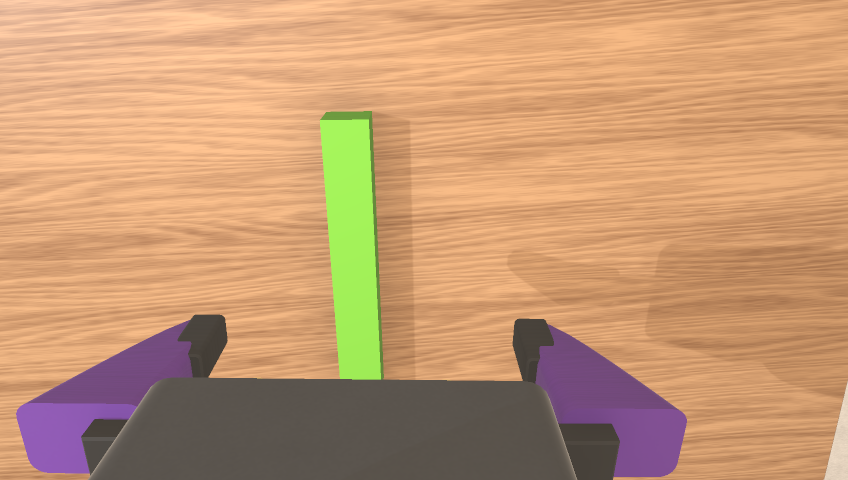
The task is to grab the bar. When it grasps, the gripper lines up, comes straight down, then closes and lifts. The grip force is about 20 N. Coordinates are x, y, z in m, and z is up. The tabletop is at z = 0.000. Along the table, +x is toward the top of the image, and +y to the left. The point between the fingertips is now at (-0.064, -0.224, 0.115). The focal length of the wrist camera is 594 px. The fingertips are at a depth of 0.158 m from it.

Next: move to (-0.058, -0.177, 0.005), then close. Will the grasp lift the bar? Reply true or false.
false

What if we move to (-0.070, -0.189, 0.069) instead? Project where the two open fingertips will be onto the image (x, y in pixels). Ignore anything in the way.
(165, 276) and (389, 279)

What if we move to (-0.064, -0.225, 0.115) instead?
(231, 328) and (517, 332)

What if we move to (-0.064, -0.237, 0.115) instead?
(275, 328) and (560, 332)

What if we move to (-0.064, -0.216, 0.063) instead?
(248, 252) and (468, 256)
